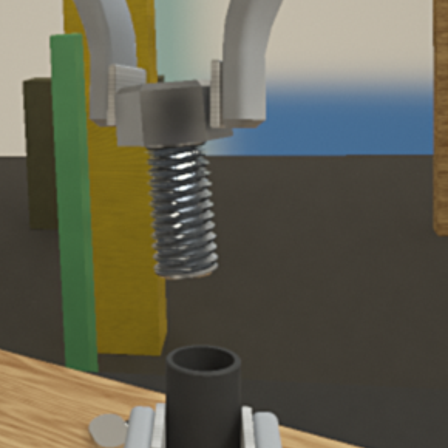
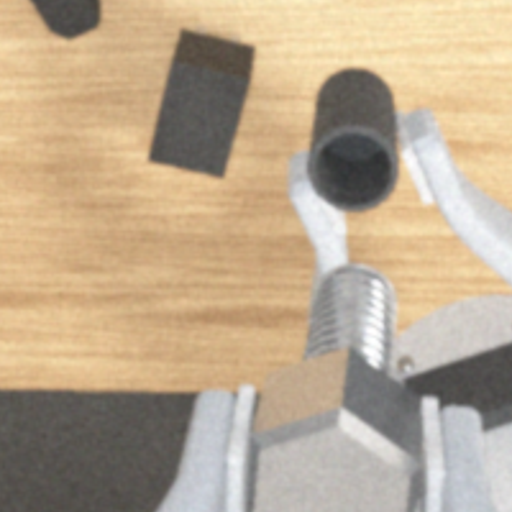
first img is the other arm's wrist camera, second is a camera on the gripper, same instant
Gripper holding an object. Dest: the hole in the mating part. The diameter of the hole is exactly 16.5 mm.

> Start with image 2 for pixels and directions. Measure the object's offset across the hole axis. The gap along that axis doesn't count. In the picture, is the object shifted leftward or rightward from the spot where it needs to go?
It's shifted rightward.
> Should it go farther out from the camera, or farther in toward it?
Farther in toward the camera, 13.4 mm.
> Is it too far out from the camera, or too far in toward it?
Too far out from the camera, 13.4 mm.
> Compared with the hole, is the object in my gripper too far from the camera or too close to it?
It's too far from the camera.
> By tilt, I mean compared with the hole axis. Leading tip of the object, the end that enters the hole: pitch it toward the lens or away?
Away
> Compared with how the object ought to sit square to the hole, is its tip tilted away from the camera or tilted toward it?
Toward it
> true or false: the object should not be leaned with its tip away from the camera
false
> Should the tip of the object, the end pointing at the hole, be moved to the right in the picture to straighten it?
No
